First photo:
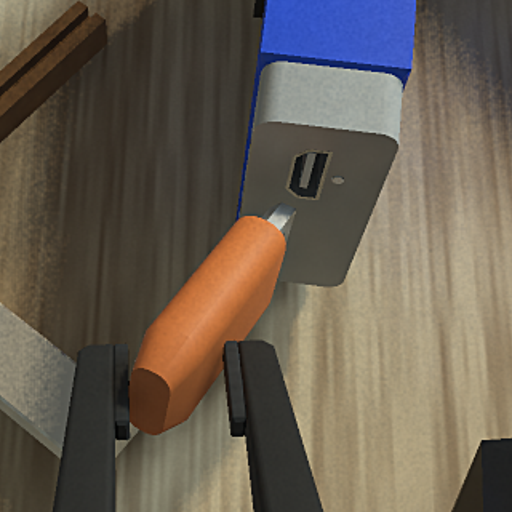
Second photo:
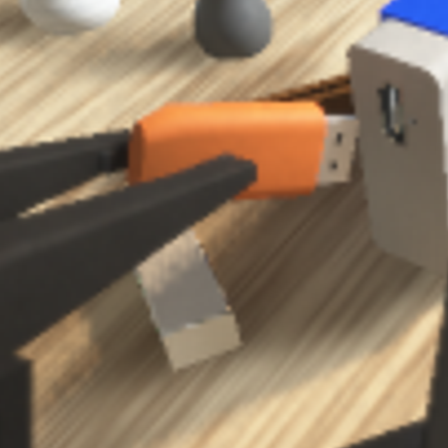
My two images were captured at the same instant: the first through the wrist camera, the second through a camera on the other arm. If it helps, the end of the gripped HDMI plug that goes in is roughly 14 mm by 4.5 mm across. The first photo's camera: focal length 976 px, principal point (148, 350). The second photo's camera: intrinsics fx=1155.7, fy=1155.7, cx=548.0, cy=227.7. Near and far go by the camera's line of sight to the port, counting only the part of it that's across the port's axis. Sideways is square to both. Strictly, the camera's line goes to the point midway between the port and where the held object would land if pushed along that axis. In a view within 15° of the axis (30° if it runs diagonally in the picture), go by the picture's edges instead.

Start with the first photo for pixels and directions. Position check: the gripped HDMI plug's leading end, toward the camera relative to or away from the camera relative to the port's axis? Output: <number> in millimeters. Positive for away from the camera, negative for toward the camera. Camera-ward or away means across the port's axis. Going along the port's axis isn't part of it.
3

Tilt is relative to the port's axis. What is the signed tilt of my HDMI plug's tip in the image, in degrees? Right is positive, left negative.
19°

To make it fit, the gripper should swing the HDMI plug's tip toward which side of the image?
Left

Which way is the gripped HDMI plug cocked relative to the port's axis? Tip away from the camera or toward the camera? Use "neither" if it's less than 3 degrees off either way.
Away

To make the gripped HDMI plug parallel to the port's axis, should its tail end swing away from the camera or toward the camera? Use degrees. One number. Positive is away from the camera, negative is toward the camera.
25
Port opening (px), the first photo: (307, 174)
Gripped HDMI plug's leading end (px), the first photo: (275, 234)
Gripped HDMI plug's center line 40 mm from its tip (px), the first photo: (164, 380)
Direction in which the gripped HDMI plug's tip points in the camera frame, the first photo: [0.49, -0.60, 0.63]
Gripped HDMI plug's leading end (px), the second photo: (348, 146)
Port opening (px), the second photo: (391, 113)
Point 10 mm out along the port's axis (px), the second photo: (363, 138)
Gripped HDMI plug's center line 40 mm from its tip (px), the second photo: (162, 156)
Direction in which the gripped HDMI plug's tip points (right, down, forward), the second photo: [0.74, -0.09, 0.67]
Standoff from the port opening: 10 mm
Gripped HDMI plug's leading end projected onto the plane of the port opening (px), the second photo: (378, 120)
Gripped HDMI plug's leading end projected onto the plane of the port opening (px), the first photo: (281, 182)

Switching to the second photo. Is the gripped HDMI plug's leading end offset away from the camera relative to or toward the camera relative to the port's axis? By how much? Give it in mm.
Away, 5 mm

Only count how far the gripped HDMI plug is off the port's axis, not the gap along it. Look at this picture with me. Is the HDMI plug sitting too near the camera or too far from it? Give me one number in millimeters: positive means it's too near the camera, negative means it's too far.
-5 mm
